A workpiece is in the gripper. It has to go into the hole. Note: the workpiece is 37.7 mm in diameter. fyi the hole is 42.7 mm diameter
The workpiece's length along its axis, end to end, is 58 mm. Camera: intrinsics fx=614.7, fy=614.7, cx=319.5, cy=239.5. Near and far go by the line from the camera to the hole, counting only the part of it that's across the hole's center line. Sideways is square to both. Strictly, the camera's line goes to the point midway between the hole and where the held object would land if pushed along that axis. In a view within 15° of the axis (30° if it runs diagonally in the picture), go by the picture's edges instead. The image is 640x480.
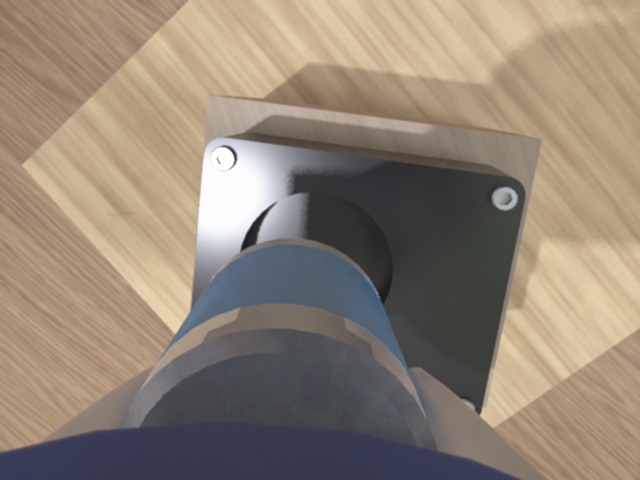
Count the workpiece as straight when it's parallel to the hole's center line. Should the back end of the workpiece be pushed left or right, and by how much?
Left, 5°

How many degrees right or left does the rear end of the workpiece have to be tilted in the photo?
5° left.

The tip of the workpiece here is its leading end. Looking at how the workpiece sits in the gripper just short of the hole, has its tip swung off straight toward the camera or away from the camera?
Its tip has swung 4° away from the camera.

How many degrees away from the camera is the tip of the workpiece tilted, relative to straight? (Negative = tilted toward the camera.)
4°
